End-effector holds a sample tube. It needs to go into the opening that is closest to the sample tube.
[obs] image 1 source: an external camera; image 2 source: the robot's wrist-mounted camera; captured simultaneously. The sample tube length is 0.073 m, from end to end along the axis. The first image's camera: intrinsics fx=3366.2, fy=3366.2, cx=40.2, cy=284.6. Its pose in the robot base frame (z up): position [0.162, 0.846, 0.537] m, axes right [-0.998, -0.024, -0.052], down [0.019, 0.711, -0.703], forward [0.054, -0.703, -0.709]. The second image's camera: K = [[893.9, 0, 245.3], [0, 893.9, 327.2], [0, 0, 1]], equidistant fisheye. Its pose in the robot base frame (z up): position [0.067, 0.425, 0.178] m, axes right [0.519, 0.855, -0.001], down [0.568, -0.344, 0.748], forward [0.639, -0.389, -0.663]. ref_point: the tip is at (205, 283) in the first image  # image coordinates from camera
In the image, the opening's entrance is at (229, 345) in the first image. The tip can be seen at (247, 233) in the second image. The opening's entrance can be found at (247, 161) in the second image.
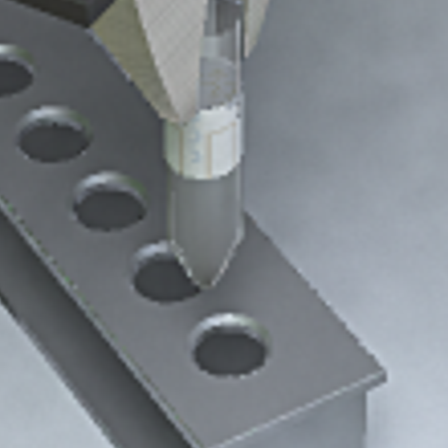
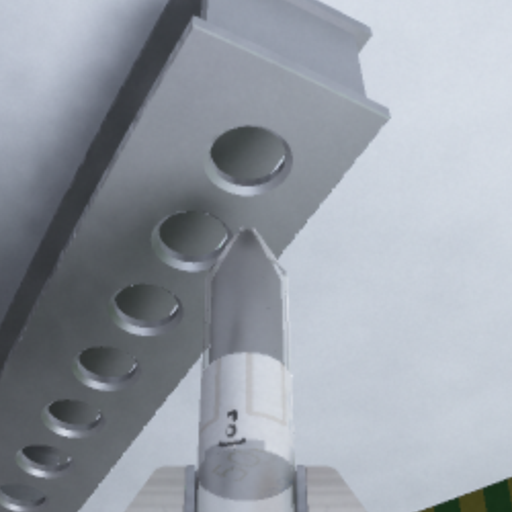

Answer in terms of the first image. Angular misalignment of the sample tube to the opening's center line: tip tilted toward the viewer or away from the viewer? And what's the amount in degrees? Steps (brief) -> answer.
Tip at (205, 283)
50 mm back along its center line: (202, 100)
If it were straight, that would be at (200, 100)
The difference has a component of 0.4 px toward the viewer
At about 3.5 px/mm, that's 0.4 / 3.5 = 0.1 mm
Its rear end leans asin(0.1 / 50) = 0° that way
Final answer: 0°
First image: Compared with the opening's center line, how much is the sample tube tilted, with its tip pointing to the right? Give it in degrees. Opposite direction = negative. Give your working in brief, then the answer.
Tip at (205, 283)
50 mm back along its center line: (202, 100)
If it were straight, that would be at (200, 100)
The difference has a component of 2.4 px to the right
At about 5.21 px/mm, that's 2.4 / 5.21 = 0.5 mm
Its rear end leans asin(0.5 / 50) = 1° that way, so its tip points to the left
Final answer: -1
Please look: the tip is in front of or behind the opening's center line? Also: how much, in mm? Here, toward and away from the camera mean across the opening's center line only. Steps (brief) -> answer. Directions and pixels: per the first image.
The first image: tip at (205, 283), opening at (229, 345)
The second image: tip at (247, 233), opening at (247, 161)
Let g be the gap along the axis, d the offset away from the first image's camera, and s the offset to the right in the first image
s ≈ -4.7 mm
In the first image it looks 12.7 mm out along the axis: 0.69 g + 0.72 d = 12.7
In the second image it looks -0.2 mm across the axis (right is positive): -0.85 d - 0.52 s = -0.2
Solving: g = 15.2 mm, d = 3.1 mm
Final answer: behind, 3.1 mm
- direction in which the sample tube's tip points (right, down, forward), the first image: [0.04, 0.70, 0.71]
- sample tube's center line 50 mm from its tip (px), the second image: (246, 451)
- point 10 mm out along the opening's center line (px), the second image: (247, 193)
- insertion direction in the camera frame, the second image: [0.00, -0.75, 0.66]
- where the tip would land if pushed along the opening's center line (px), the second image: (247, 182)
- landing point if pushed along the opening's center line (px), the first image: (206, 335)
